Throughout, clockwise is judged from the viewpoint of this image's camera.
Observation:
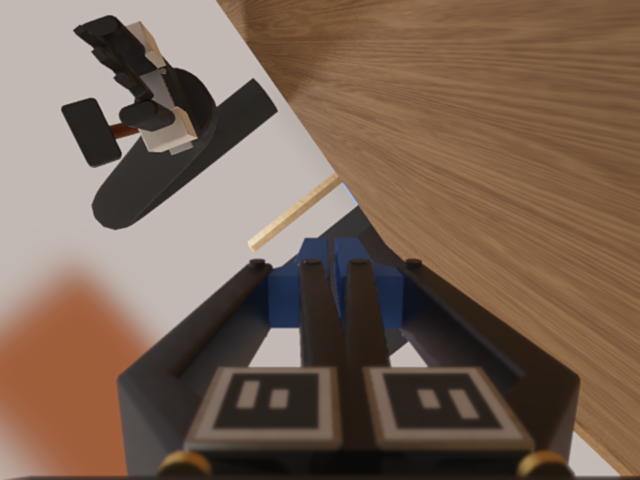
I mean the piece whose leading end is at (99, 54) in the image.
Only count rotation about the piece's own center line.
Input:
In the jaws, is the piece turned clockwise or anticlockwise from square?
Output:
Anticlockwise
